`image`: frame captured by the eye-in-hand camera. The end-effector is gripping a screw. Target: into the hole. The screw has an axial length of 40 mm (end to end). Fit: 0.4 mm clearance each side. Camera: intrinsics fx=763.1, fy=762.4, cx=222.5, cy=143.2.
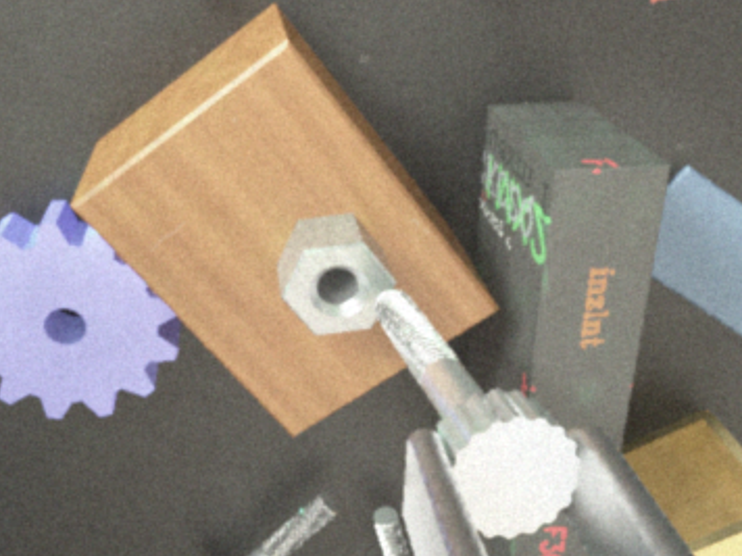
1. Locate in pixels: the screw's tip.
(392, 306)
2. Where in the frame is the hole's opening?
(339, 291)
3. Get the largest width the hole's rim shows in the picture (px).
43 px
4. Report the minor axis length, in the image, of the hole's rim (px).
37 px
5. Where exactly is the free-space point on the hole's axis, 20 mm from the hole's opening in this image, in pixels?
(360, 372)
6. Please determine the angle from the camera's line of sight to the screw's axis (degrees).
31.2°
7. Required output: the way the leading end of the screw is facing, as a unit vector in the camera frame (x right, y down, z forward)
[-0.10, -0.24, 0.97]
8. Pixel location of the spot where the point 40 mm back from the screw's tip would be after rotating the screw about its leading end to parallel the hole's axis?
(471, 517)
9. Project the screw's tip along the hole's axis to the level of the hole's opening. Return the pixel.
(388, 295)
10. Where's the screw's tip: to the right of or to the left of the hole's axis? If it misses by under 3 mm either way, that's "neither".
Right
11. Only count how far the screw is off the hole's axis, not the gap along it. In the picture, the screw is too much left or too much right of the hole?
Too much right
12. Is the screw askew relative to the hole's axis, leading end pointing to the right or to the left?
Left
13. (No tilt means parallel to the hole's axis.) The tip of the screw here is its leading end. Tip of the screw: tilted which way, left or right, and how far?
7.6° to the left
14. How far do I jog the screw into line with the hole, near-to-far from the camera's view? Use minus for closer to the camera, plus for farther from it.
-3.2 mm
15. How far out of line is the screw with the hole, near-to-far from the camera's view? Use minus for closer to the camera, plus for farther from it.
+3.2 mm
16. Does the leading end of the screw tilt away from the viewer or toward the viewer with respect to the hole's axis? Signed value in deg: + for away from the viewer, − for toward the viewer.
5.1
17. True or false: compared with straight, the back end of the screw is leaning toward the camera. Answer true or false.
true
